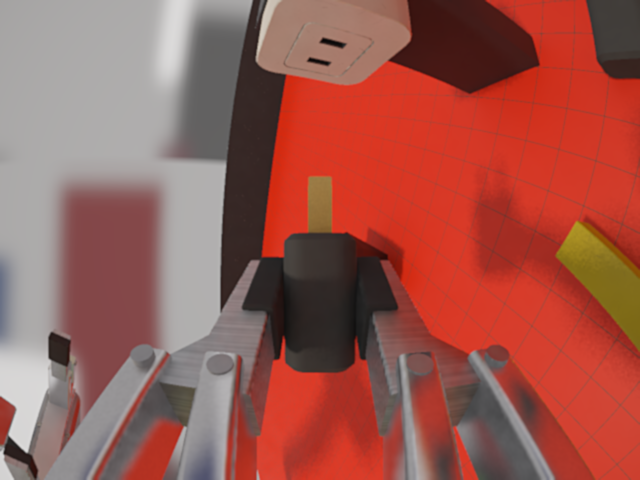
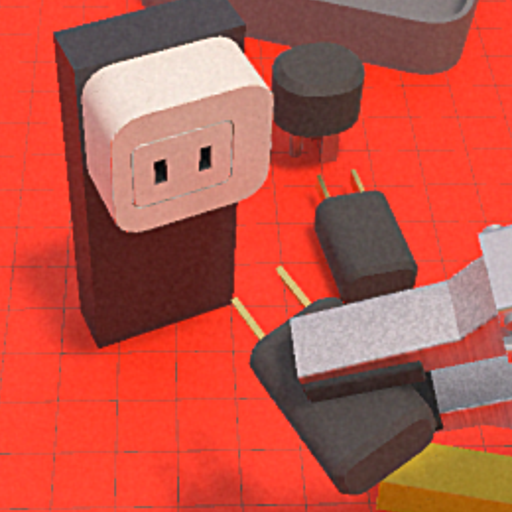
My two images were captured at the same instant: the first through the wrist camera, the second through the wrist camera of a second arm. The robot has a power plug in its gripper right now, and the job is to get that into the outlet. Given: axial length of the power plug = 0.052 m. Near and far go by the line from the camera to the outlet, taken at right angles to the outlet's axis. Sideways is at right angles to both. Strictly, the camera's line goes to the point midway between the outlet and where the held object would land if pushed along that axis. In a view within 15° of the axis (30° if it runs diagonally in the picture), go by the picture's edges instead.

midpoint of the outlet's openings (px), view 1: [325, 52]
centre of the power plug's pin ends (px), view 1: [319, 182]
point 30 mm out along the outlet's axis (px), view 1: [322, 133]
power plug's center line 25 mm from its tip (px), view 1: [319, 268]
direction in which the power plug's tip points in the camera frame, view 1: [0.00, -1.00, 0.07]
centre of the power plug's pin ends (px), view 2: [258, 288]
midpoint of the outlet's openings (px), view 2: [183, 165]
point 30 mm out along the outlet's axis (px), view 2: [231, 244]
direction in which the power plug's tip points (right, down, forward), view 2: [-0.48, -0.62, 0.61]
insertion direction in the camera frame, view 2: [-0.39, -0.65, 0.65]
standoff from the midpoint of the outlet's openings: 45.2 mm
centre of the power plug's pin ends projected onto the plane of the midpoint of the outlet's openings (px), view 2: [183, 164]
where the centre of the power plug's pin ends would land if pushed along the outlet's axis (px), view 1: [325, 52]
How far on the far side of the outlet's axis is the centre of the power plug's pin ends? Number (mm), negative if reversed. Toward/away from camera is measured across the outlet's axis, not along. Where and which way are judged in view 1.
-0.1
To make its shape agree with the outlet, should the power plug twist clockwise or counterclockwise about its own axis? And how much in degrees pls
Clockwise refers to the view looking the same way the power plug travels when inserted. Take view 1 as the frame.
20° clockwise
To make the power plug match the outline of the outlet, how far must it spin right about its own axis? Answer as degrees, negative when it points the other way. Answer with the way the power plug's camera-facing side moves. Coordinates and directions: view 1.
20
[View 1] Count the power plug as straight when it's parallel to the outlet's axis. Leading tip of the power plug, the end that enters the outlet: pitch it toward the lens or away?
Toward the lens
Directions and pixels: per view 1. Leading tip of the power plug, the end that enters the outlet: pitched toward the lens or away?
Away
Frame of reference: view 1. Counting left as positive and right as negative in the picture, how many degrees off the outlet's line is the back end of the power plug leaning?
-2°
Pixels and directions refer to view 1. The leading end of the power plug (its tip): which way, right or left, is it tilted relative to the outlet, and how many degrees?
Left, 2°
